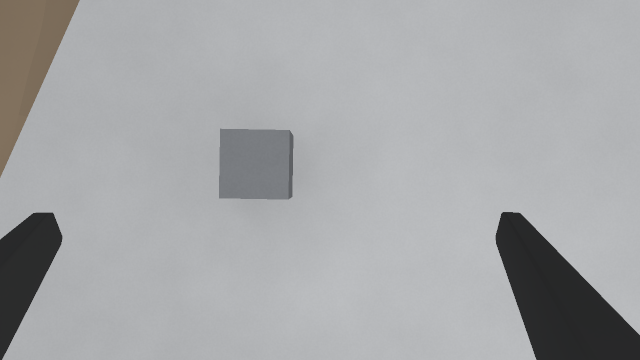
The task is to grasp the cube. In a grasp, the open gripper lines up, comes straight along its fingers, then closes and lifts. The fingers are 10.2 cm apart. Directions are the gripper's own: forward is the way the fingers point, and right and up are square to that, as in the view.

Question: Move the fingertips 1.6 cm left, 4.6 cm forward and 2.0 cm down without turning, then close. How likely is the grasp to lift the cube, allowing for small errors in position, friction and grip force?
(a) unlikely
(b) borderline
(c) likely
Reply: a

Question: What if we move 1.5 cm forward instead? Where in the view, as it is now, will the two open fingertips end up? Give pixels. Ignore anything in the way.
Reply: (83, 185) and (481, 185)

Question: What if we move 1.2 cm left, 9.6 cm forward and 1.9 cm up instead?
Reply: (119, 13) and (399, 13)
